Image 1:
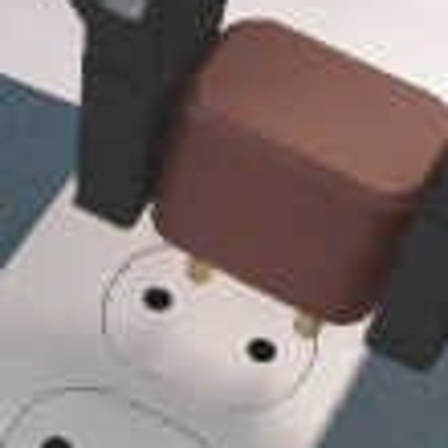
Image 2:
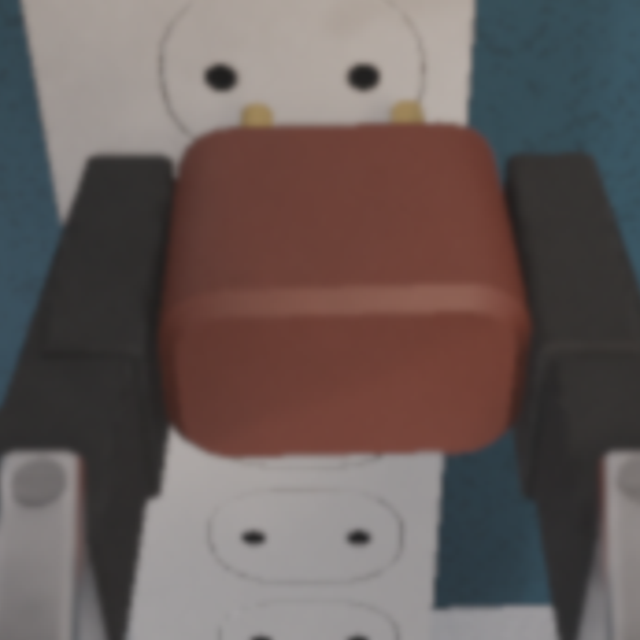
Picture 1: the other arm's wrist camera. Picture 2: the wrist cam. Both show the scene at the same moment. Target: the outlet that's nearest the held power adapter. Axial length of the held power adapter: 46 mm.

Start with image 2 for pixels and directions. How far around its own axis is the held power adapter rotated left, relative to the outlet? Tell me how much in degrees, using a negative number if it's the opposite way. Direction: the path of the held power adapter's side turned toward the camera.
0
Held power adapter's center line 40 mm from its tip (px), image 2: (343, 342)
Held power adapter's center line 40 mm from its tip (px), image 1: (314, 132)
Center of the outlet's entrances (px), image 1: (209, 324)
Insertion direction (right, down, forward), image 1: [-0.05, 0.55, 0.84]
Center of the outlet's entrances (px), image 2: (292, 77)
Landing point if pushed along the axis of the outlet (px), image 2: (332, 71)
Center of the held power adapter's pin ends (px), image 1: (251, 302)
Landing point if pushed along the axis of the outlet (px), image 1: (241, 334)
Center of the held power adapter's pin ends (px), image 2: (331, 112)

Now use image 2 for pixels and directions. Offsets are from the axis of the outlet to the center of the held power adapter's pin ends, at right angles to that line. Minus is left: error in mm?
5.3 mm

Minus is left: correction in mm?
-5.3 mm
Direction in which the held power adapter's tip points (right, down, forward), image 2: [-0.03, -0.58, 0.82]
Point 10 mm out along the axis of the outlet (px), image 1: (219, 288)

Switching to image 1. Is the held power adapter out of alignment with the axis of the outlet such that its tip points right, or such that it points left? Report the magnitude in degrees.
Left, 2 degrees
